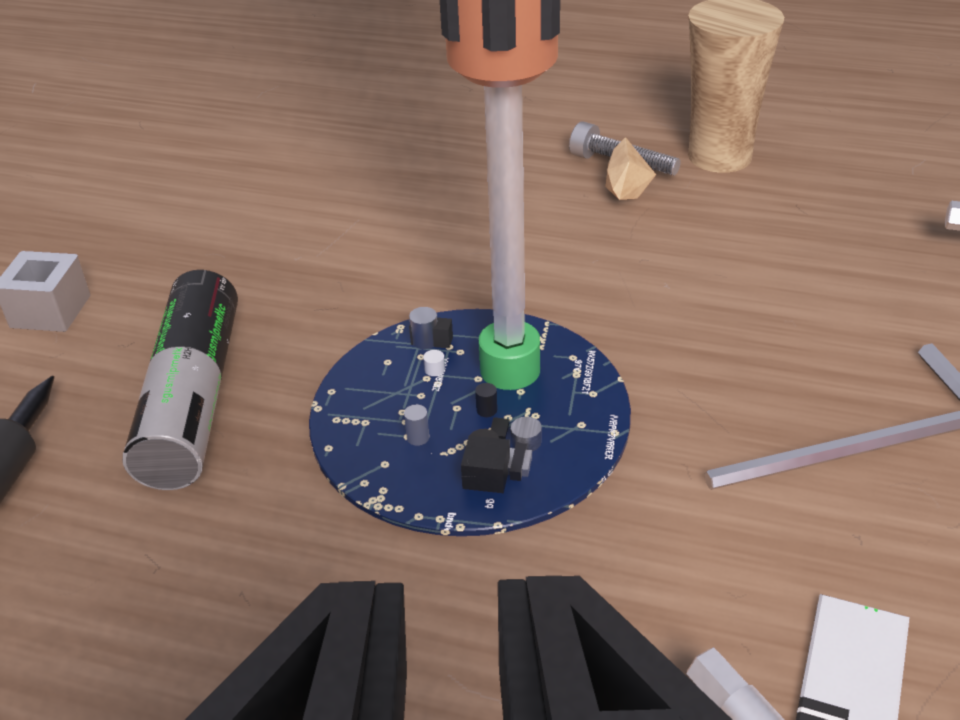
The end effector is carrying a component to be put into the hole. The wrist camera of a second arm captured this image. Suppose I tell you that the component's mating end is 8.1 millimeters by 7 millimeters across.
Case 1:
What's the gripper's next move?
It's lined up and straight, so push it straight in.

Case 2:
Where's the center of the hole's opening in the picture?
(509, 337)

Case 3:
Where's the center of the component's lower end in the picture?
(509, 337)

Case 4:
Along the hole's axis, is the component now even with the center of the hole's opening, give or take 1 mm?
Yes

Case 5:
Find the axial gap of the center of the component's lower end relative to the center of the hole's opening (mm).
0.2 mm

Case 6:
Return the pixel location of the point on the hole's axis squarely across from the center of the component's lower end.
(509, 337)

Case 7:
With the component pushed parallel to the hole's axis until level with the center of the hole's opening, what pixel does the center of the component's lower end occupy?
(509, 337)
